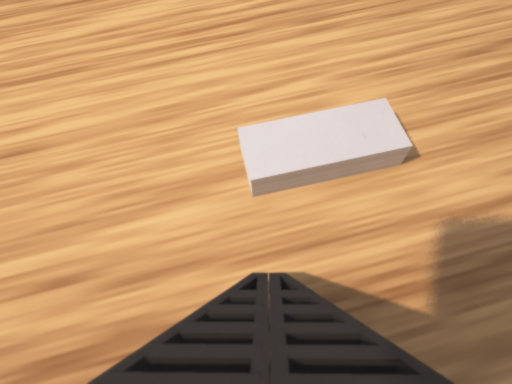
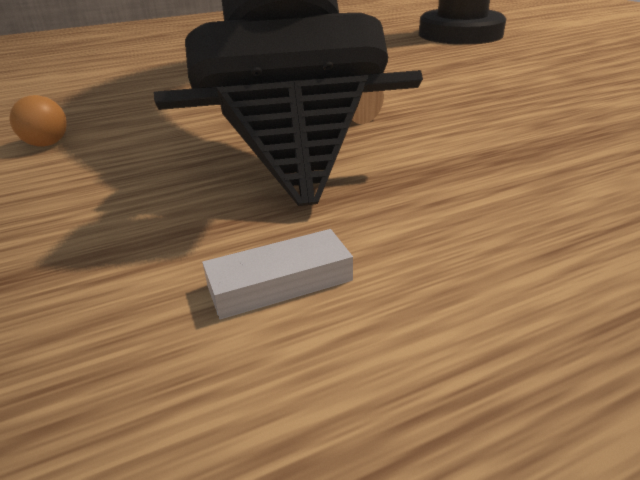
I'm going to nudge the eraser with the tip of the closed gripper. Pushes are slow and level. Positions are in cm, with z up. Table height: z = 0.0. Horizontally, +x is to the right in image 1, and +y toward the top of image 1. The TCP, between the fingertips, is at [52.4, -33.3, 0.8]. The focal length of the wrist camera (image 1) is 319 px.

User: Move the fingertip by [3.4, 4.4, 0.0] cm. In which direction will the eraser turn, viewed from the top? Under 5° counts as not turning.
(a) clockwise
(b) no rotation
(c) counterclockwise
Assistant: c
